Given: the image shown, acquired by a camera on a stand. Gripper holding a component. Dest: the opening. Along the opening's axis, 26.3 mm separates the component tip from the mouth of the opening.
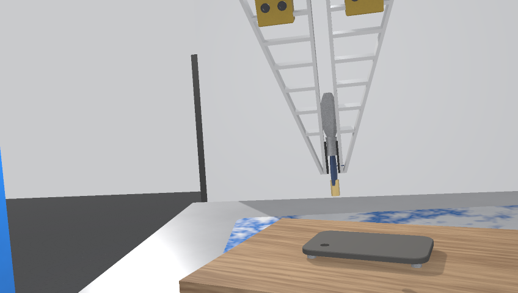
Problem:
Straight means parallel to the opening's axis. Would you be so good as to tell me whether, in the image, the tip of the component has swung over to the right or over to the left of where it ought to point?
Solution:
It has swung 2° over to the right.
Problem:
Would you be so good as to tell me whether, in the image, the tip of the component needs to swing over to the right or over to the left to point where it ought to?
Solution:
It needs to swing 2° over to the left.
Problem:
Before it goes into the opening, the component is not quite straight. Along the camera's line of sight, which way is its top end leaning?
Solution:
Away from the camera
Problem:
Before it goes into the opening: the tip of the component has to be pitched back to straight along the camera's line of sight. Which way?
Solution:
Away from the lens
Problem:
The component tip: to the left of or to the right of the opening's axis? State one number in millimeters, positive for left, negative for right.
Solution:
-7.1
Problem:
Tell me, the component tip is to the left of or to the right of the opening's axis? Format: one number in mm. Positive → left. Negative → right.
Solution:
-7.1
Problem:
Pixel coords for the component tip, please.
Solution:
(335, 195)
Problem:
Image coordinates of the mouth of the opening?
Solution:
(324, 245)
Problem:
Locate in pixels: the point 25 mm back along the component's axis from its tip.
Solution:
(332, 149)
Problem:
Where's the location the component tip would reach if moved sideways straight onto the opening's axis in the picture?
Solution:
(322, 197)
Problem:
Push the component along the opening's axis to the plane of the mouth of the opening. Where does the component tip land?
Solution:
(338, 243)
